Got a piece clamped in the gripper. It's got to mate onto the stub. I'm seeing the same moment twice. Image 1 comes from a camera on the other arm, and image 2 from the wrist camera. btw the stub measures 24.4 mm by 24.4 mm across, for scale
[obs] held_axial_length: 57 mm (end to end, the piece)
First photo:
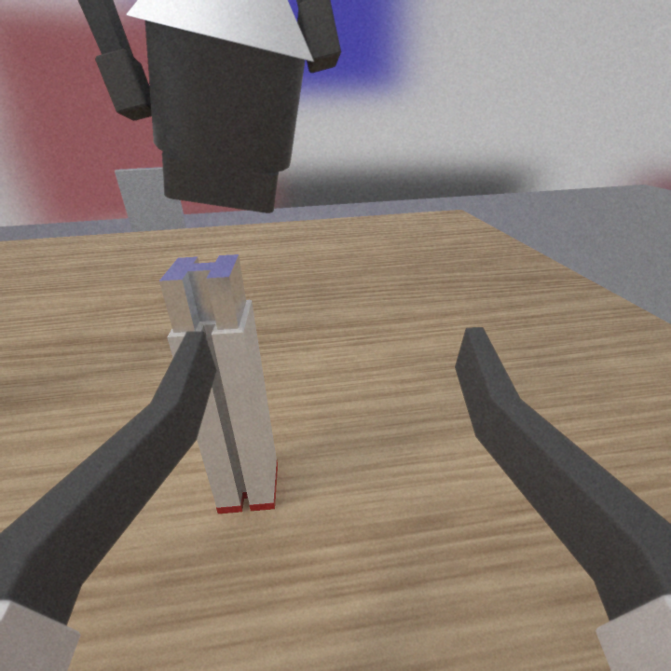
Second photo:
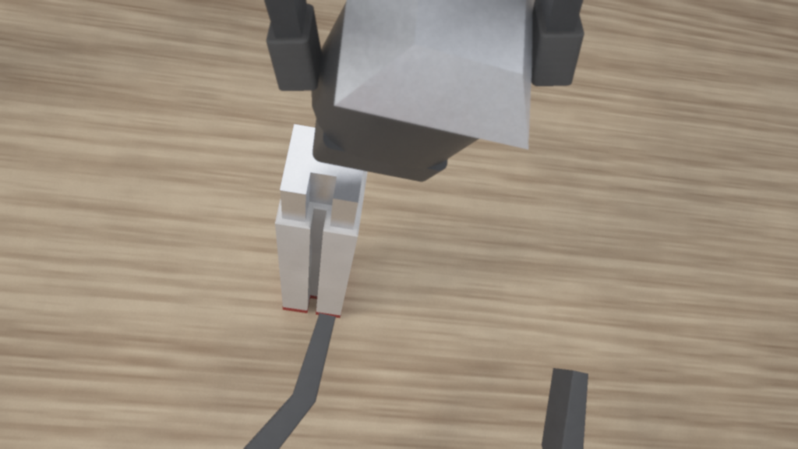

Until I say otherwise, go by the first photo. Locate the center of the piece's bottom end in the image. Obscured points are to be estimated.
[224, 185]
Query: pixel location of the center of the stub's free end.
[201, 266]
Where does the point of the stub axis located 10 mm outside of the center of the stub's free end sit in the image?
[196, 240]
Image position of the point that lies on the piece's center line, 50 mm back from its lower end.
[231, 2]
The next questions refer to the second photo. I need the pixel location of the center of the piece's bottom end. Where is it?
[376, 115]
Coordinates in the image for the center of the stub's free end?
[325, 162]
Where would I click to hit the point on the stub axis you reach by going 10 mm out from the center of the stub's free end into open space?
[326, 146]
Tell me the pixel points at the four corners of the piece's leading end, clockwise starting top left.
[324, 44], [436, 73], [428, 183], [310, 161]
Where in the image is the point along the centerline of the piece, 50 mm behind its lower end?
[456, 30]
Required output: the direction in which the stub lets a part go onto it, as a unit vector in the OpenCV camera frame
[-0.15, 0.41, 0.90]
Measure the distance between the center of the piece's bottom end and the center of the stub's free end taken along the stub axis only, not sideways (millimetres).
28.3 mm
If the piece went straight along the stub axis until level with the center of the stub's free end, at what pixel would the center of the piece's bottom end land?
[366, 165]
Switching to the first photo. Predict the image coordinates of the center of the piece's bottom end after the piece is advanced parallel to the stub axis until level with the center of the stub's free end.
[237, 263]
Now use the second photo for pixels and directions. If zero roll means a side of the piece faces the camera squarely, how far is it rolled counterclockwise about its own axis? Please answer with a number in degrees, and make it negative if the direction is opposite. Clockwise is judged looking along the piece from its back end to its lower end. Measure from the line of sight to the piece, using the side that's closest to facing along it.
34
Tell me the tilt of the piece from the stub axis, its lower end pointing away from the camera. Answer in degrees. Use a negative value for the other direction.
12
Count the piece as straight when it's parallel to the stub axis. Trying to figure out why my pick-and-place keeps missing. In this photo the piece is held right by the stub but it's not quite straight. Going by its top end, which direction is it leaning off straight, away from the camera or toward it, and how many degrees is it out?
Toward the camera, 12°
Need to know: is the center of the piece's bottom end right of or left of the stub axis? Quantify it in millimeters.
right, 13.1 mm
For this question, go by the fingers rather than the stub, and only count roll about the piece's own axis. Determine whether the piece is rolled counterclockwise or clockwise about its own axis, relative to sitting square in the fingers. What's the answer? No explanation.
clockwise
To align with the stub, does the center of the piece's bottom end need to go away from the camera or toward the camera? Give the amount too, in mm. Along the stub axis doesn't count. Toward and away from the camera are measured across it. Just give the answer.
toward, 1.2 mm
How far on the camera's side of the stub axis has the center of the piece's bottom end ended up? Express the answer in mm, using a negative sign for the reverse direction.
-1.2
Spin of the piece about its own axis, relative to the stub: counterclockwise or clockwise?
counterclockwise
